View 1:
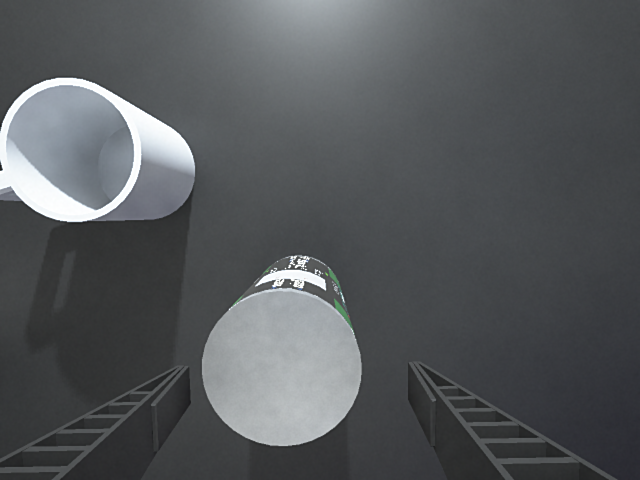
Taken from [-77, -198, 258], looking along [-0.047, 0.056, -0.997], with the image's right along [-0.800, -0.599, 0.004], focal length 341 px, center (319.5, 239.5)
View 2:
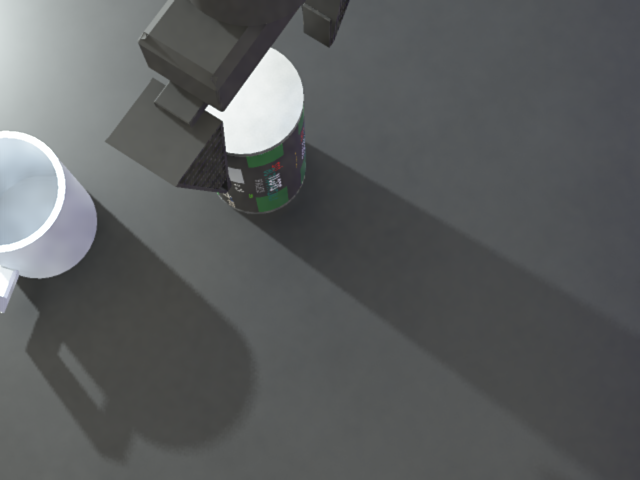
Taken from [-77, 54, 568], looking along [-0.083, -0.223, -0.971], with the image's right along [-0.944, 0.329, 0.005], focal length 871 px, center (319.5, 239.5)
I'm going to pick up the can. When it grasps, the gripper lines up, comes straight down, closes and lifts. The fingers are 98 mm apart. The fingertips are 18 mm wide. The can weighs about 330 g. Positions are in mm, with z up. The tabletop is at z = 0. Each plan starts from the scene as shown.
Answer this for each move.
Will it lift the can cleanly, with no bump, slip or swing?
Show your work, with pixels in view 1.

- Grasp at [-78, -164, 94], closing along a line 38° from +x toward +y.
Open fingertips: [178, 274] and [380, 271]
Their height above the table: 94 mm
Way in: clear.
The fingers overlap it by 28 mm from their tips.
They meet a corner or a slope.
That's too steep for friction to hold.
Answer: No

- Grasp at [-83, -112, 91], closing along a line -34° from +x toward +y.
Open fingertips: [192, 269] and [260, 447]
Their height above the table: 91 mm
Way in: clear.
The fingers overlap it by 31 mm from their tips.
They meet a corner or a slope.
That's too steep for friction to hold.
Answer: No

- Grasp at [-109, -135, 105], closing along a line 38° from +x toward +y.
Open fingertips: [186, 368] and [397, 365]
Their height above the table: 105 mm
Way in: clear.
The fingers overlap it by 17 mm from their tips.
Width at the pads: 66 mm
Once gripped, the pads press on it head-on.
Weight: about 330 g
Center of mass: [292, 323], 7 mm horizontally from the middle of where it's gripped
The pads can hold that.
Answer: Yes

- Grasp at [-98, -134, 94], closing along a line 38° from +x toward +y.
Open fingertips: [175, 347] and [374, 343]
Their height above the table: 94 mm
Way in: clear.
The fingers overlap it by 28 mm from their tips.
Width at the pads: 66 mm
Once gripped, the pads press on it head-on.
Weight: about 330 g
Center of mass: [292, 323], 1 mm horizontally from the middle of where it's gripped
The pads can hold that.
Answer: Yes

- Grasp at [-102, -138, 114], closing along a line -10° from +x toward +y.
Open fingertips: [204, 280] and [360, 439]
Their height above the table: 114 mm
Way in: clear.
The fingers overlap it by 8 mm from their tips.
Width at the pads: 65 mm
Once gripped, the pads press on it head-on.
Weight: about 330 g
Center of mass: [292, 323], 1 mm horizontally from the middle of where it's gripped
The pads can hold that.
Answer: Yes
